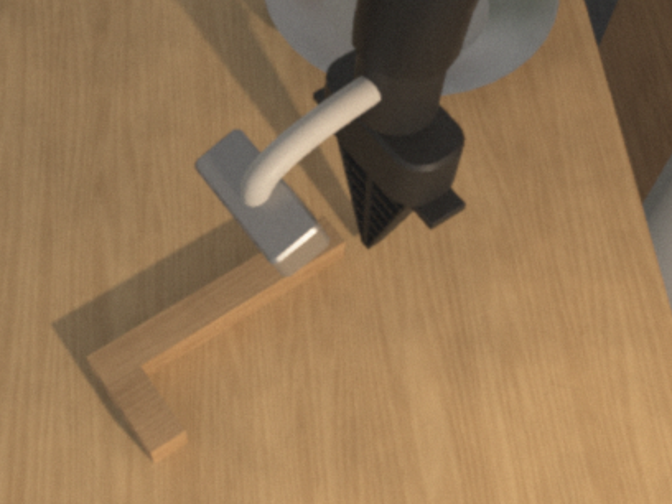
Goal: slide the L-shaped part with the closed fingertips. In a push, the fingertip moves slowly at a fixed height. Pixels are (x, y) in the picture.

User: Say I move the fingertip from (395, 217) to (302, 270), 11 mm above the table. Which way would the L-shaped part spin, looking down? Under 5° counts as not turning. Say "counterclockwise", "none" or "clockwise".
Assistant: none
